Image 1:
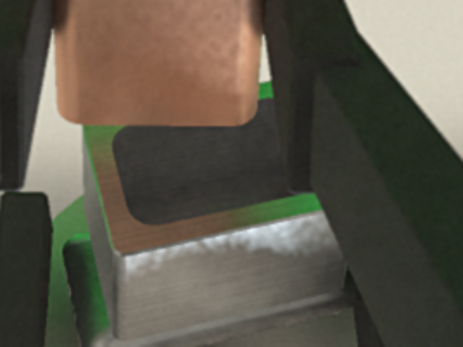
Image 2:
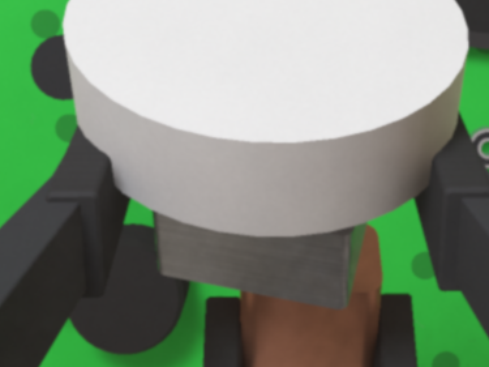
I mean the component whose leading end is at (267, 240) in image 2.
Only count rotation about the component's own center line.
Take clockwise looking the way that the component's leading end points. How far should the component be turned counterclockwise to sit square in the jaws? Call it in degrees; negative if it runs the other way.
14
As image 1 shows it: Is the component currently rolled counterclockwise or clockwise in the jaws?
counterclockwise
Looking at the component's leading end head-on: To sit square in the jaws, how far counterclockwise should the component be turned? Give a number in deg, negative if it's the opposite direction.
-14
